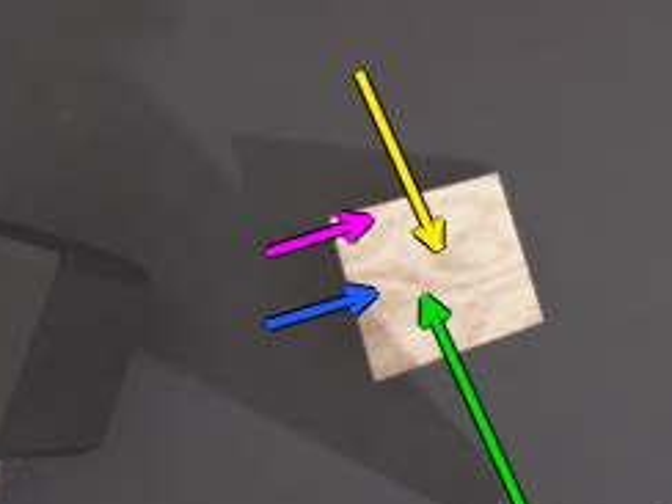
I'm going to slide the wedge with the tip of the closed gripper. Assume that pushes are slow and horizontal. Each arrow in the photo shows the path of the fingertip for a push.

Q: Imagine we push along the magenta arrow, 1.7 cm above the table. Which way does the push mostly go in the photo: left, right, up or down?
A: right

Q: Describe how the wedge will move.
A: It slides, and turns clockwise by about 25° (seen from above).
